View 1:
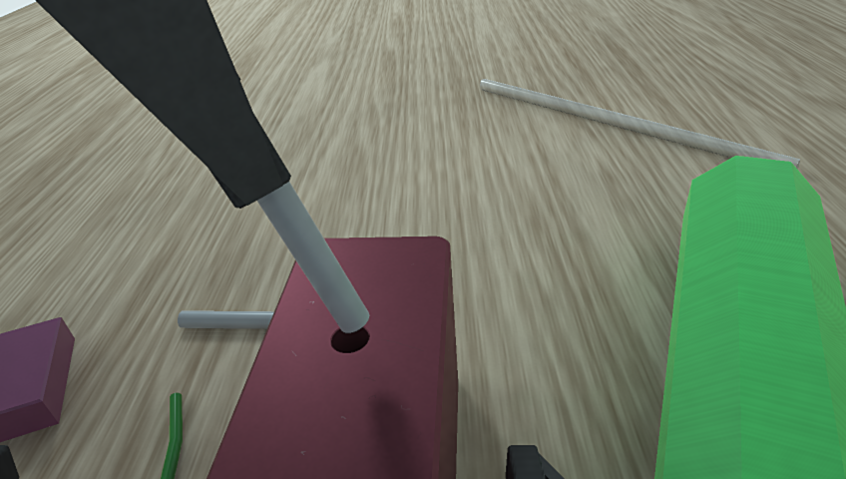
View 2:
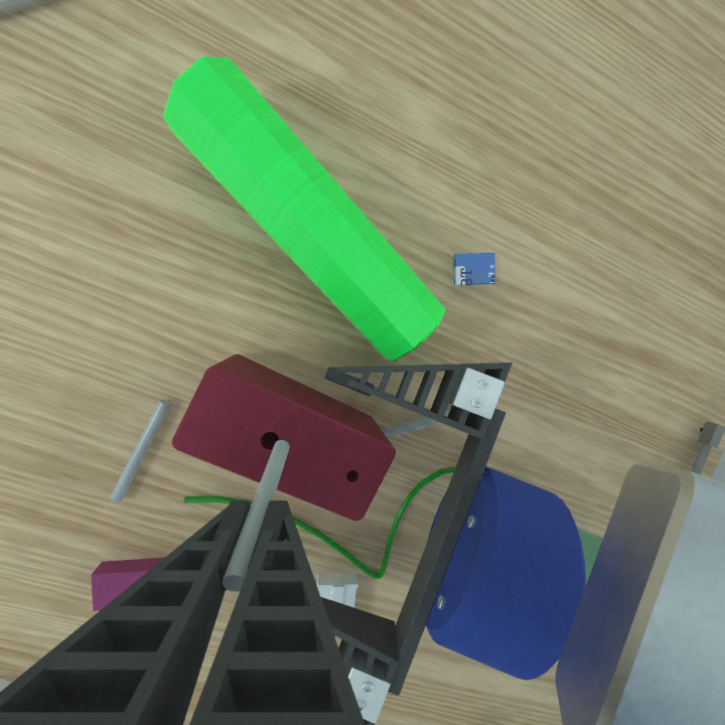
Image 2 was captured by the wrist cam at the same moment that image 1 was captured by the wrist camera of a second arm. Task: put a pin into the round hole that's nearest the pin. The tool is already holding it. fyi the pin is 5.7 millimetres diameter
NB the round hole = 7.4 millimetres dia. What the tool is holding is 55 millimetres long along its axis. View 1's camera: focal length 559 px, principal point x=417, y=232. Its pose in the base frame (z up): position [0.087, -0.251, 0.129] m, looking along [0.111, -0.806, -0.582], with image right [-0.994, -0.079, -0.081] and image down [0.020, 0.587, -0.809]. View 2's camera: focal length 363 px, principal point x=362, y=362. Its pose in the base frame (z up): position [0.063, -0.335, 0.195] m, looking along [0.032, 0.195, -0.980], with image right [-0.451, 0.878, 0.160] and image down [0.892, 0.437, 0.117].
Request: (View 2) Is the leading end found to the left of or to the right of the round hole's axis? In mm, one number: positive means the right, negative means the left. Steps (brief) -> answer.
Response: Leading end at x=282, y=446, round hole at x=270, y=441
Gap along the axis ≈ 8.9 mm
Pushed straight in, it lands at x=283, y=438
Its miss has a component of 12.4 px to the right
Scale that way ≈ 2.53 px/mm
Offset = 12.4 / 2.53 = 4.9 mm
So: 4.9
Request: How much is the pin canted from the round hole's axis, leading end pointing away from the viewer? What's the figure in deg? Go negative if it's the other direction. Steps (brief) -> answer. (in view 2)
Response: Leading end at x=282, y=446
50 mm back along its center line: x=241, y=563
If it were straight, that would be at x=270, y=516
The difference has a component of 56.4 px away from the viewer
At about 3.85 px/mm, that's 56.4 / 3.85 = 14.6 mm
Its back end leans asin(14.6 / 50) = 17° that way, so its leading end points toward the viewer
So: -17
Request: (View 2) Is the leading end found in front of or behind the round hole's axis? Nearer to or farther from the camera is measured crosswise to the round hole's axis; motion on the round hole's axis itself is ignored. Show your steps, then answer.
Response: View 2: leading end at x=282, y=446, round hole at x=270, y=441
View 1: leading end at x=354, y=320, round hole at x=350, y=338
Let g be the gap along the axis, d the offset away from view 2's camera, and s the offset to the right in view 2
s ≈ 4.9 mm
In view 2 it looks 0.9 mm out along the axis: 0.33 g + 0.94 d - 0.05 s = 0.9
In view 1 it looks 2.8 mm out along the axis: 0.71 g + 0.06 d - 0.7 s = 2.8
Solving: g = 8.9 mm, d = -1.9 mm
So: In front
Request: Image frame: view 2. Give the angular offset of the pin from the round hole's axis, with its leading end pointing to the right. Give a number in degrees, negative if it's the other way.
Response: 5
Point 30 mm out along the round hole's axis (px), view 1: x=322, y=209
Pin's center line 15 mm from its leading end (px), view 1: x=314, y=257
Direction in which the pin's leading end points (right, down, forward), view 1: [0.38, 0.77, 0.51]
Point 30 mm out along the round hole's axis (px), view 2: x=261, y=472
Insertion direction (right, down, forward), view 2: [-0.16, -0.12, 0.98]
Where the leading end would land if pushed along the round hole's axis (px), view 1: x=361, y=355
